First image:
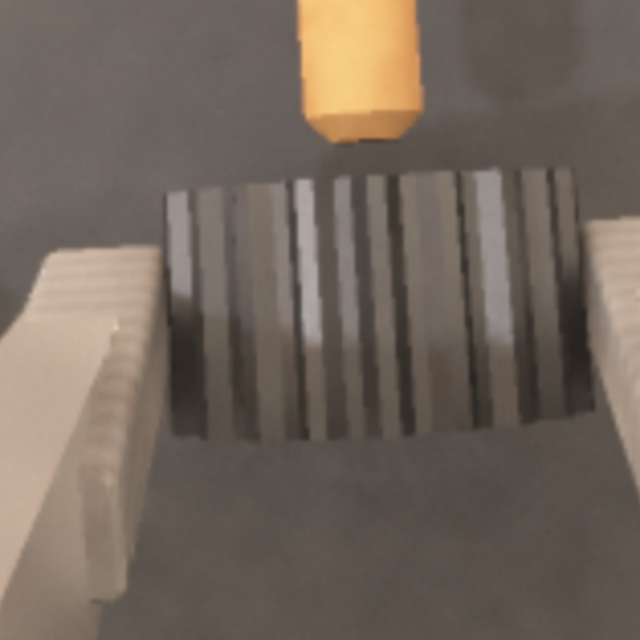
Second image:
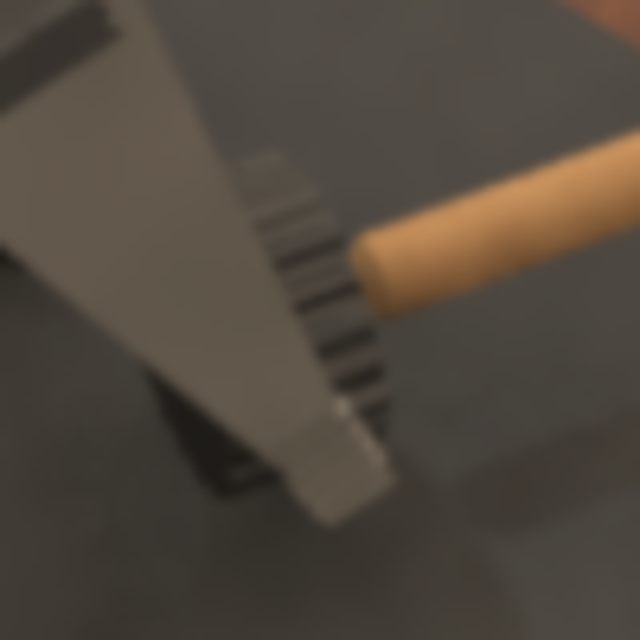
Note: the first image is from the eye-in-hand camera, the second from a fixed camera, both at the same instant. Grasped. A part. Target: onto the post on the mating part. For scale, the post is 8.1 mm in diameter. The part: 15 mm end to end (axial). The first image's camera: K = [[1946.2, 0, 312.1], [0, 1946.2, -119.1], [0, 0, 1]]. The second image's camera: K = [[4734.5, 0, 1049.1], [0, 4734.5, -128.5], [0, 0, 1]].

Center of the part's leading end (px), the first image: (366,184)
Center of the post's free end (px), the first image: (365,141)
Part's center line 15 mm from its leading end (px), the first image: (381,411)
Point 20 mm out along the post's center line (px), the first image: (383,443)
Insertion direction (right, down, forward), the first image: [-0.06, -0.98, 0.19]
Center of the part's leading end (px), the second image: (326,295)
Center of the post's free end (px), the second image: (356,285)
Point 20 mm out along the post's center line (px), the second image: (153,361)
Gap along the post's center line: 2.9 mm
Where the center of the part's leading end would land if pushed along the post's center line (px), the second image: (356,284)
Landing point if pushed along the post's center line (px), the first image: (364,141)
